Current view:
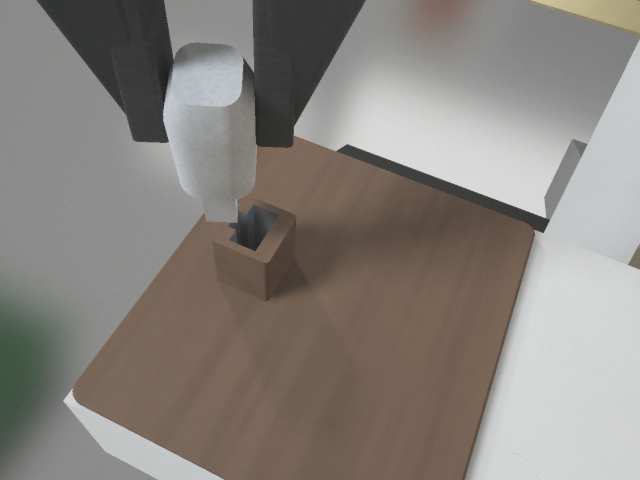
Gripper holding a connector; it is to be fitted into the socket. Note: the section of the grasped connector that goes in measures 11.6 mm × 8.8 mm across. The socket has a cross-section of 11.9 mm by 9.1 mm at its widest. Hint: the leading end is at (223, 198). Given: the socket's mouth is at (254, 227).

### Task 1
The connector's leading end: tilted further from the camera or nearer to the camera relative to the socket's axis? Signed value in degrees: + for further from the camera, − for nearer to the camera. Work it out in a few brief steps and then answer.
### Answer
If it were straight, the connector would be seen about 40° from end-on
It's seen about 27° from end-on
Its tail end leans 40 - 27 = 13° nearer to the camera, so its leading end points further from the camera
So: 13
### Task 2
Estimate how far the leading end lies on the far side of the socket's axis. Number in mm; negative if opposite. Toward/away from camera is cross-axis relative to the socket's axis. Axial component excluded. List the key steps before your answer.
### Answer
Leading end at (223, 198), socket at (254, 227)
Gap along the axis ≈ 10.0 mm
Pushed straight in, it lands at (226, 225)
Its miss has a component of 3.2 px further from the camera
Scale that way ≈ 3.42 px/mm
Offset = 3.2 / 3.42 = 0.9 mm
So: 0.9
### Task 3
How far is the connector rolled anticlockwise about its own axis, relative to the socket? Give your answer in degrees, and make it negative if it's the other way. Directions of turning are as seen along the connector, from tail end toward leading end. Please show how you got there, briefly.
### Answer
Across its leading end, its midline runs from (203, 197) to (243, 199)
Matched to the socket, that would run from (206, 189) to (241, 207)
So it's rolled about 26° anticlockwise
So: 26
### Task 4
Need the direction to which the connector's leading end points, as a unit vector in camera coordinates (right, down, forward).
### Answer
[-0.10, 0.38, 0.92]
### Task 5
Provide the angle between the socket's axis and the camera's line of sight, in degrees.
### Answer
37 degrees
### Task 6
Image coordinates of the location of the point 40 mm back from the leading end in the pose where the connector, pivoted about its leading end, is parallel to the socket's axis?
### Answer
(207, 40)
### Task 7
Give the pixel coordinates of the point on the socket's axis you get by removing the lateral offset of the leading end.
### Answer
(253, 199)
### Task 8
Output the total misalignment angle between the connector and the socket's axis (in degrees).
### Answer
13 degrees
